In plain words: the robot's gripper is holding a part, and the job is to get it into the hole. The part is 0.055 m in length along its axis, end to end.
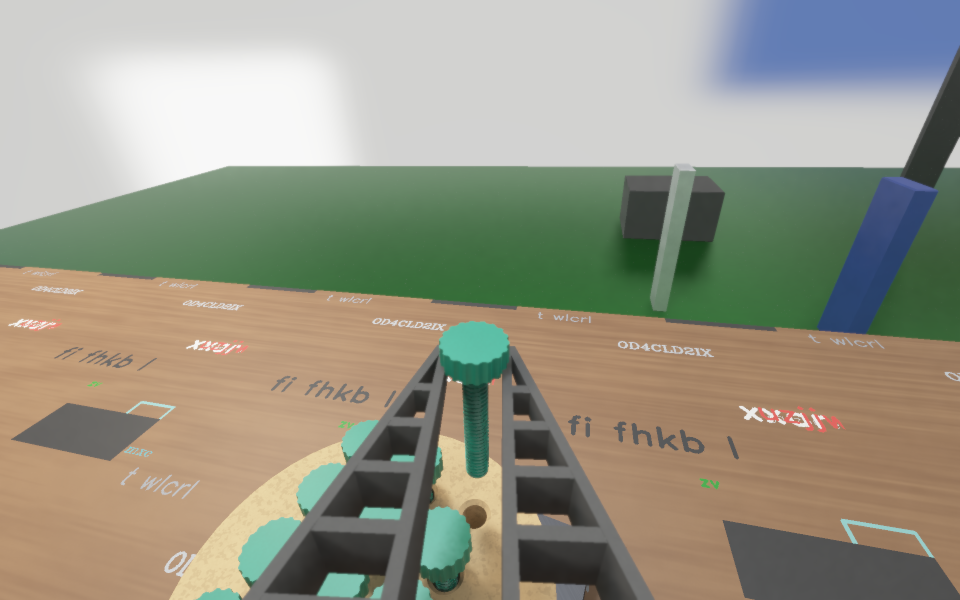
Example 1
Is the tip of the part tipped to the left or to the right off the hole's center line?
left
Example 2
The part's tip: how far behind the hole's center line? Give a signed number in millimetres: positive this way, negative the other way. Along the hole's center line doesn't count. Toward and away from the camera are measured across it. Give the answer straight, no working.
0
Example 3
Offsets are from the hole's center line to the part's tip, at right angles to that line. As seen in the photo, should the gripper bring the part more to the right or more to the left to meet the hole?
It should bring it more to the left.
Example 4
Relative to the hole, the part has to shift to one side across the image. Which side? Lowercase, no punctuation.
left
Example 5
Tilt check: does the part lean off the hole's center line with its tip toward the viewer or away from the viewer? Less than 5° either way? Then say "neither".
neither
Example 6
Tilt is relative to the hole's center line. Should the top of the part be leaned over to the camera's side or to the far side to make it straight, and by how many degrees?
To the far side, 2 degrees.
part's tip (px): [477, 468]
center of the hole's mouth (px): [474, 514]
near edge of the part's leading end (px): [478, 478]
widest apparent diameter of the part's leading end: 22 px
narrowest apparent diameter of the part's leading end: 20 px
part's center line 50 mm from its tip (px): [474, 354]
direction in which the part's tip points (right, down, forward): [0.01, 0.85, 0.53]
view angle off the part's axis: 36°
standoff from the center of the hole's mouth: 25 mm
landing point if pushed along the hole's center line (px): [480, 514]
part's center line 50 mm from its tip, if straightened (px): [468, 350]
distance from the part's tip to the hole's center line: 2 mm
